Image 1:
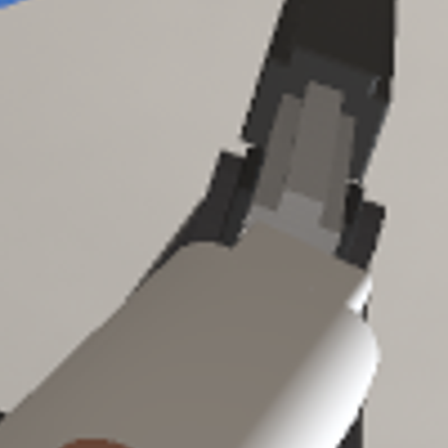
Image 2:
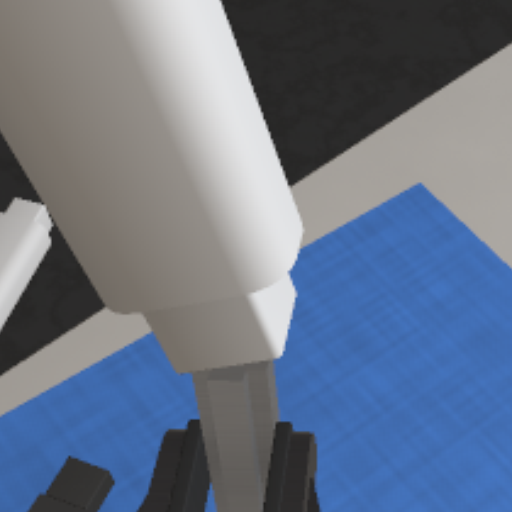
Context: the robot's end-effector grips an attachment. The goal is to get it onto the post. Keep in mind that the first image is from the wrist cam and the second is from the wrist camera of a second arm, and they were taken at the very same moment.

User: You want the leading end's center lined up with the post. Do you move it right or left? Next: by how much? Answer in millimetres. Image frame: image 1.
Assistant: Left, 1.9 mm
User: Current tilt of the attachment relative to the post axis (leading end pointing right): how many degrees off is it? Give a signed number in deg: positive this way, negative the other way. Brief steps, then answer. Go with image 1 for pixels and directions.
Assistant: Leading end at (295, 300)
30 mm back along its center line: (194, 425)
If it were straight, that would be at (274, 423)
The difference has a component of 77.8 px left
At about 10.49 px/mm, that's 77.8 / 10.49 = 7.4 mm
Its tail end leans asin(7.4 / 30) = 14° that way, so its leading end points right
Answer: 14
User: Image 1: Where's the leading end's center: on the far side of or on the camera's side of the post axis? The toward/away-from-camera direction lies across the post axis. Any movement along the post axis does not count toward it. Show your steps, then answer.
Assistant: Image 1: leading end at (295, 300), post at (290, 238)
Image 2: leading end at (238, 332), post at (232, 359)
Let g be the gap along the axis, d the offset away from image 1's camera, and s the offset to the right in image 1
s ≈ 1.9 mm
In image 1 it looks 6.7 mm out along the axis: 0.36 g + 0.93 d - 0.01 s = 6.7
In image 2 it looks 3.5 mm out along the axis: 0.84 g - 0.54 d - 0.07 s = 3.5
Solving: g = 7.2 mm, d = 4.4 mm
Answer: Far side
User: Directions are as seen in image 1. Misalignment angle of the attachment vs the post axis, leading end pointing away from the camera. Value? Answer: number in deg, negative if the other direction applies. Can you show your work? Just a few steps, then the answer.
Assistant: Leading end at (295, 300)
30 mm back along its center line: (194, 425)
If it were straight, that would be at (274, 423)
The difference has a component of 22.0 px away from the camera
At about 9.17 px/mm, that's 22.0 / 9.17 = 2.4 mm
Its tail end leans asin(2.4 / 30) = 5° that way, so its leading end points towards the camera
Answer: -5
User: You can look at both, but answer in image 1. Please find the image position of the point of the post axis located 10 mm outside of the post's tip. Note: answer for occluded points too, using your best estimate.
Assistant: (284, 270)
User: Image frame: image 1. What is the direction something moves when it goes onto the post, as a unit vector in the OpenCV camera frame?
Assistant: [0.01, -0.50, 0.87]
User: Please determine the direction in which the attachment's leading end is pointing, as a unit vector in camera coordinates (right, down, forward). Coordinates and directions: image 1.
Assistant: [0.26, -0.50, 0.82]
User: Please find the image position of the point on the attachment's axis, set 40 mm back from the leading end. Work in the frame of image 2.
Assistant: (92, 27)
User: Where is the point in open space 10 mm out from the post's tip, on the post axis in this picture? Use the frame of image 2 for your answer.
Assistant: (223, 297)
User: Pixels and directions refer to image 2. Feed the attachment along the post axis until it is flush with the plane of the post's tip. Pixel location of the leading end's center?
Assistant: (244, 376)
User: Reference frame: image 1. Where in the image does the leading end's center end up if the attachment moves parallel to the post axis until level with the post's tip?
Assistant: (300, 276)
